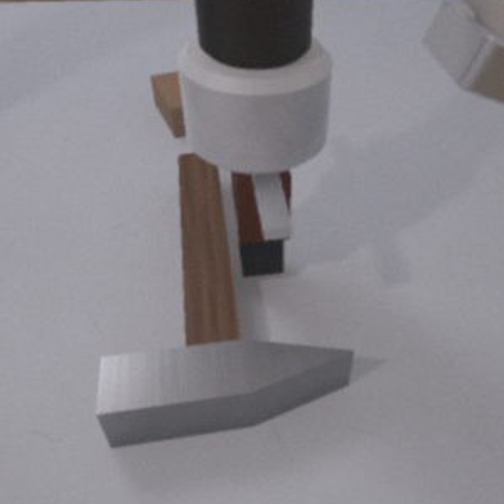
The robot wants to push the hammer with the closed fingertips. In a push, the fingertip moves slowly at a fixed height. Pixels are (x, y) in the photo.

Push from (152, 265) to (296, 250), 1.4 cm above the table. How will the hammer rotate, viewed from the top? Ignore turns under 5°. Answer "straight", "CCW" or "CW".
CW
